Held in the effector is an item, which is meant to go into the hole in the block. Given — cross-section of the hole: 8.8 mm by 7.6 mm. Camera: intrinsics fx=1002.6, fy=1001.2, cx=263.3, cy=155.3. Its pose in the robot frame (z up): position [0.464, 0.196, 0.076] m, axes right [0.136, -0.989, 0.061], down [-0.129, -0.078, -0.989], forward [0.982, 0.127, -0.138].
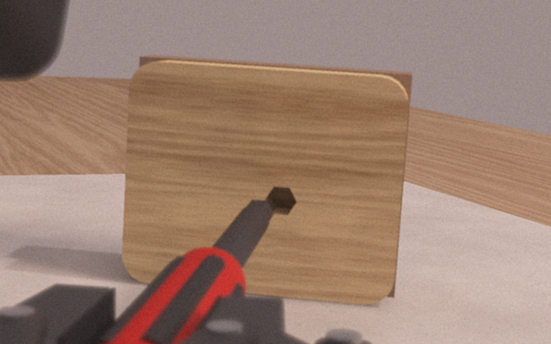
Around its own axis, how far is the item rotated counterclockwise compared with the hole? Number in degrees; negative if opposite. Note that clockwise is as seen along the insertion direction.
+1.7
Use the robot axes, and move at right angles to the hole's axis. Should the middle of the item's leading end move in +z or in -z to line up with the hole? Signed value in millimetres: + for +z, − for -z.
+1.6
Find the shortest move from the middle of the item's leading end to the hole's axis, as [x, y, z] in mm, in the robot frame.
[0.0, -4.2, 1.6]
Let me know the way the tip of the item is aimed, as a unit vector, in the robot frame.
[1.00, 0.01, 0.00]
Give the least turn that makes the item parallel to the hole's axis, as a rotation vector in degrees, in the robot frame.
[0, 0, 0]
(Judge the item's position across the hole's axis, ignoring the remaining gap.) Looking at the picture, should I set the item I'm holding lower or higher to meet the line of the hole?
higher
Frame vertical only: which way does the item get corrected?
Toward the top
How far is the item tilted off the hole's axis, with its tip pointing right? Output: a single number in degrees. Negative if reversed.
-0.3
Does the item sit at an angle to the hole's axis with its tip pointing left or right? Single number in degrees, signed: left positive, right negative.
+0.3
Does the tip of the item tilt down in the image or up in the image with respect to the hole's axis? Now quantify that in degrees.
0.3° up
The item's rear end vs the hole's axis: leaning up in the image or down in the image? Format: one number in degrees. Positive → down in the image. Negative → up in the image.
+0.3
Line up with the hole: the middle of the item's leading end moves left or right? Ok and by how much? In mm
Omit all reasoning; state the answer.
4.3 mm right
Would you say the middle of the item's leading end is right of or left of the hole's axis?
Left
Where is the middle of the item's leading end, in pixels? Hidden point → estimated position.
(259, 212)
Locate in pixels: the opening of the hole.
(280, 200)
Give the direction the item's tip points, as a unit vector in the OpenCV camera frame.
[0.13, -0.13, 0.98]
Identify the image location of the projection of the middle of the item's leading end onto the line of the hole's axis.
(275, 208)
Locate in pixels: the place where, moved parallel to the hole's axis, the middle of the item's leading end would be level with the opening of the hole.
(265, 205)
